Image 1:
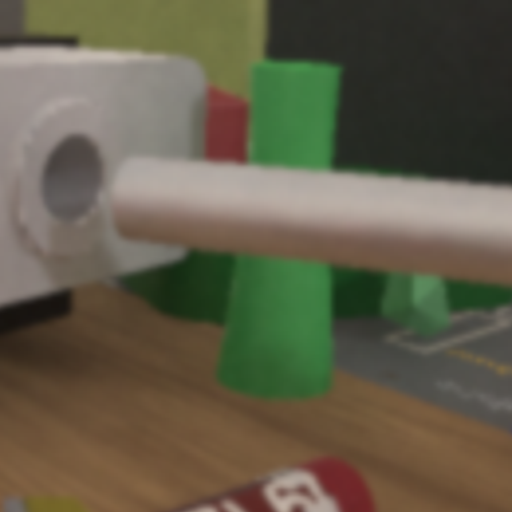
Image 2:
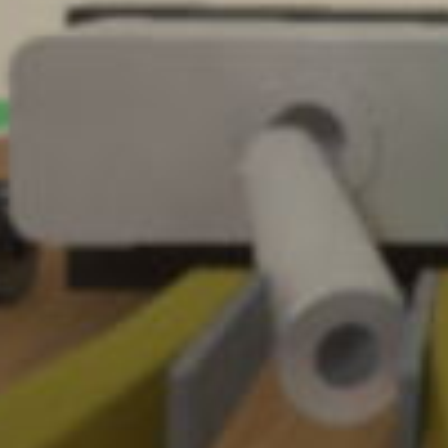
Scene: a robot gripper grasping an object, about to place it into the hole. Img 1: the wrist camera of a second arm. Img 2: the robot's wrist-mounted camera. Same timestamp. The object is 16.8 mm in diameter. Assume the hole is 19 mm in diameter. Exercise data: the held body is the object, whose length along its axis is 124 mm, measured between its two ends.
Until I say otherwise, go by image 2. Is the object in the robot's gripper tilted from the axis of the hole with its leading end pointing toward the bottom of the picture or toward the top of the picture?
down
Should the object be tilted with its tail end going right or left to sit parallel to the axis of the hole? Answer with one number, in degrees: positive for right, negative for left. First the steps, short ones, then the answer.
Leading end at [283, 164]
50 mm back along its center line: [300, 214]
If it were straight, that would be at [238, 226]
The difference has a component of 60.5 px right
At about 5.79 px/mm, that's 60.5 / 5.79 = 10.4 mm
Its tail end leans asin(10.4 / 50) = 12° that way, so its leading end points left
Answer: -12
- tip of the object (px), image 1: [131, 198]
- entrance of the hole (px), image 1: [74, 179]
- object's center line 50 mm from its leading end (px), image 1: [374, 222]
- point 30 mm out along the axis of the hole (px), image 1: [187, 201]
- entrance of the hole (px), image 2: [305, 143]
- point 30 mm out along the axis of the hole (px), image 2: [286, 172]
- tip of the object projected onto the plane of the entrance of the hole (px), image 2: [295, 148]
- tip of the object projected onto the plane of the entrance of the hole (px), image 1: [66, 186]
